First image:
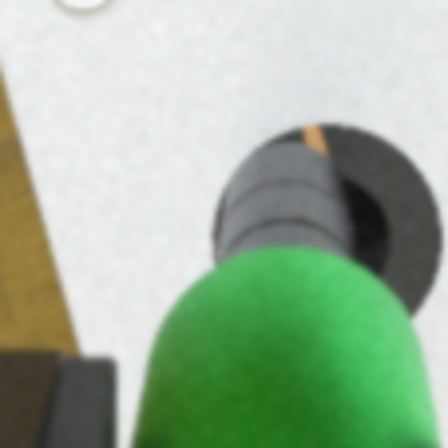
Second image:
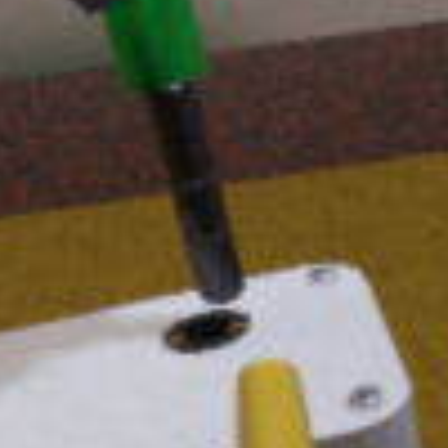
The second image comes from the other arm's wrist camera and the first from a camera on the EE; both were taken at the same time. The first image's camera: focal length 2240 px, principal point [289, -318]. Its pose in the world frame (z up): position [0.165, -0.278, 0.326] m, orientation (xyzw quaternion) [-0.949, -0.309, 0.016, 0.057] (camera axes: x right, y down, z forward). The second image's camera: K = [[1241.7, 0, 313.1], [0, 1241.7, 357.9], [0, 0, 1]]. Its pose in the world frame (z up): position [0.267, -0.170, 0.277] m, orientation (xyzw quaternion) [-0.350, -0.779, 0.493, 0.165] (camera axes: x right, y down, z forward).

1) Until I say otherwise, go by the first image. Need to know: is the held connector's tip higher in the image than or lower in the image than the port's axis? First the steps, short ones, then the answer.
Tip at [287, 200], port at [327, 240]
Gap along the axis ≈ 3.5 mm
Pushed straight in, it lands at [285, 186]
Its miss has a component of 53.6 px toward the top of the picture
Scale that way ≈ 19.13 px/mm
Offset = 53.6 / 19.13 = 2.8 mm
Final answer: Higher
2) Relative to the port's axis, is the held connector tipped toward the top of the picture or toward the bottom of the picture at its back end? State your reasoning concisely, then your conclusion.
Tip at [287, 200]
30 mm back along its center line: [286, 389]
If it were straight, that would be at [310, 358]
The difference has a component of 31.7 px toward the bottom of the picture
At about 26.79 px/mm, that's 31.7 / 26.79 = 1.2 mm
Its back end leans asin(1.2 / 30) = 2° that way, so its tip points toward the top of the picture
Final answer: Down
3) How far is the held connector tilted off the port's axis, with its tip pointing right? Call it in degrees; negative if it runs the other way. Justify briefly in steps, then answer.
Tip at [287, 200]
30 mm back along its center line: [286, 389]
If it were straight, that would be at [310, 358]
The difference has a component of 24.0 px left
At about 26.53 px/mm, that's 24.0 / 26.53 = 0.9 mm
Its back end leans asin(0.9 / 30) = 2° that way, so its tip points right
Final answer: 2
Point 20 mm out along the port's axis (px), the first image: [348, 339]
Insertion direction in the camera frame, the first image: [-0.03, 0.03, 1.00]
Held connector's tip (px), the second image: [224, 297]
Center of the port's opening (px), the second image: [206, 330]
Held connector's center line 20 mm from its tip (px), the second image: [186, 155]
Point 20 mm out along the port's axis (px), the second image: [172, 191]
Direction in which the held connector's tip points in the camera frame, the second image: [0.21, 0.88, 0.43]
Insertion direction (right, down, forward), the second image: [0.18, 0.87, 0.46]
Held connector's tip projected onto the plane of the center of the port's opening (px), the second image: [230, 321]
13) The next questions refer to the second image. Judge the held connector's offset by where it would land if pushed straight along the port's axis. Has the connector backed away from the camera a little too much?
Yes
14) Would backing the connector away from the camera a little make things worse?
Yes
